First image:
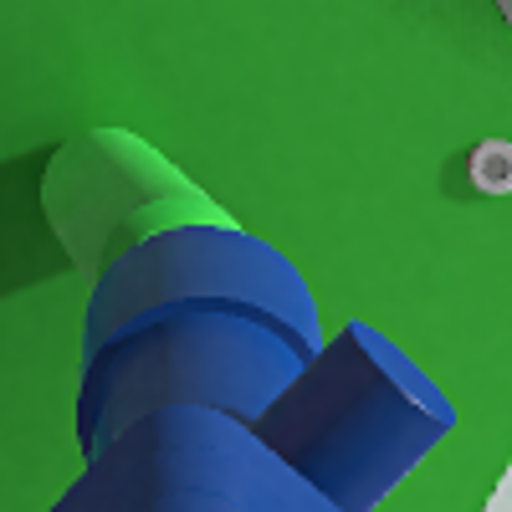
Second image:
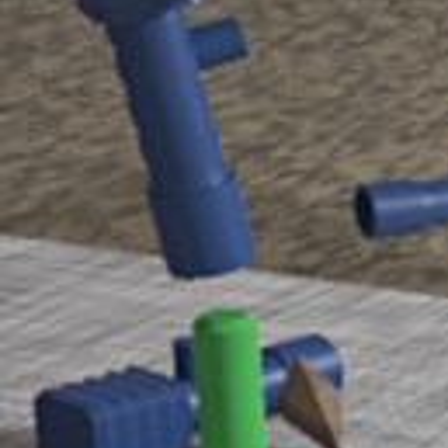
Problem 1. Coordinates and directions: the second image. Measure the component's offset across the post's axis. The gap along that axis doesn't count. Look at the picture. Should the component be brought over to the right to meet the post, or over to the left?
right
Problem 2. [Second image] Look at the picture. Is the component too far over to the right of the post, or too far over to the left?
left
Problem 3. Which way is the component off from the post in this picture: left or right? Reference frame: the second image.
left
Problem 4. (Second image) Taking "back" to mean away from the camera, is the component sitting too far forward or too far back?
too far forward
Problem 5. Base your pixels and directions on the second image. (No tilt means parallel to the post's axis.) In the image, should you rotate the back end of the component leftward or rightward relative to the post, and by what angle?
Rightward, 11°
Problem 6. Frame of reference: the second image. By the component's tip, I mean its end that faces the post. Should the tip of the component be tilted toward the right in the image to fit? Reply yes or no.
no
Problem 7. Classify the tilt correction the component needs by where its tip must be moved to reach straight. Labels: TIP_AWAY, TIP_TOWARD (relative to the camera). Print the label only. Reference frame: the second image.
TIP_TOWARD
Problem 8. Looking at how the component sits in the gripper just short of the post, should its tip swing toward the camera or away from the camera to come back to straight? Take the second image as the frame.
Its tip should swing 3° toward the camera.
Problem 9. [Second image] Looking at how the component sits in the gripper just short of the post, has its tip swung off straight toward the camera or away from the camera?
Its tip has swung 3° away from the camera.
